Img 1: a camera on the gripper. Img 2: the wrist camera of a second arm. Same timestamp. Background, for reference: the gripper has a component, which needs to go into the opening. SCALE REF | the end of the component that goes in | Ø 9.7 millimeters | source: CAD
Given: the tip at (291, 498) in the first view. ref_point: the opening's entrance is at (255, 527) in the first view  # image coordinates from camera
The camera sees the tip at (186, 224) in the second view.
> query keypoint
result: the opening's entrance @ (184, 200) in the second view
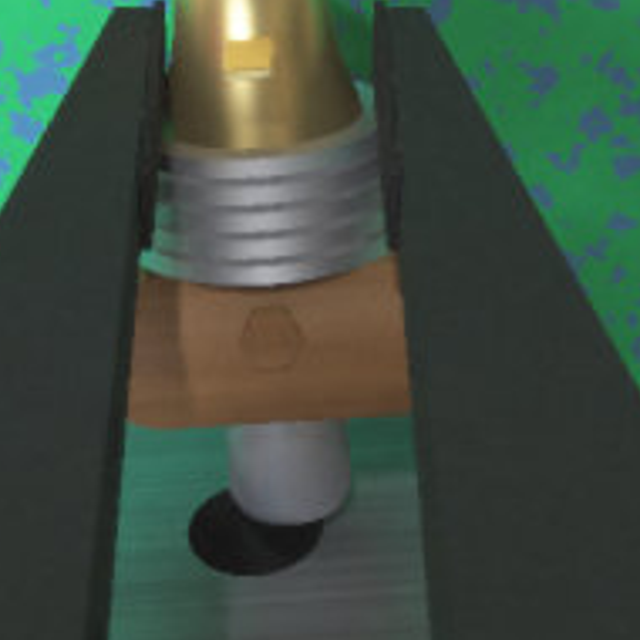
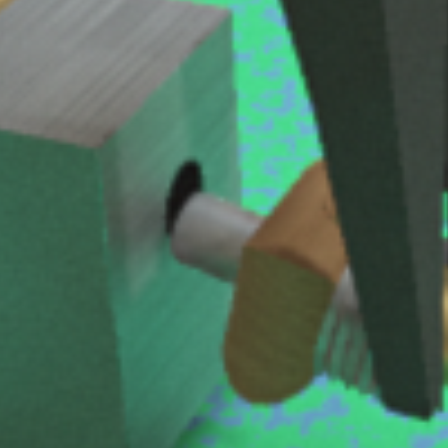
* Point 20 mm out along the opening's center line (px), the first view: (230, 327)
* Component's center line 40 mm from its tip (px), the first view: (252, 21)
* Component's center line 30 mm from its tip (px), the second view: (400, 314)
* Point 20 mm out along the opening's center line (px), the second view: (329, 230)
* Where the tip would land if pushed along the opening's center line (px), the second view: (174, 221)
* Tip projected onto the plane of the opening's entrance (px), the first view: (293, 513)
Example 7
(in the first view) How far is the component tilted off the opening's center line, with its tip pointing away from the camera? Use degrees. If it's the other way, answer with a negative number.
-13
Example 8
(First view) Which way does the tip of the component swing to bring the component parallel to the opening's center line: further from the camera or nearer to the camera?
Further
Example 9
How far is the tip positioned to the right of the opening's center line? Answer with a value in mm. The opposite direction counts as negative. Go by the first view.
3
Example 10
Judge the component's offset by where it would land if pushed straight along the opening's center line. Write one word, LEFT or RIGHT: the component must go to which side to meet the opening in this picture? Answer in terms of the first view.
LEFT
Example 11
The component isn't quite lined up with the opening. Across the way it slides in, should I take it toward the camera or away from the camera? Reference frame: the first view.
toward
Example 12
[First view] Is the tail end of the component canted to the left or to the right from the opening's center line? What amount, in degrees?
Right, 2°
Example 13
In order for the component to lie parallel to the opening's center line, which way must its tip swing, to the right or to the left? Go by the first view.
Right
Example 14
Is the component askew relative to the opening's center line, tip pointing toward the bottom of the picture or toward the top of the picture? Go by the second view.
Up
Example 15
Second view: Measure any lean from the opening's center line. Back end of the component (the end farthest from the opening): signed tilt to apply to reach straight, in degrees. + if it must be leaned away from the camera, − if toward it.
-7°
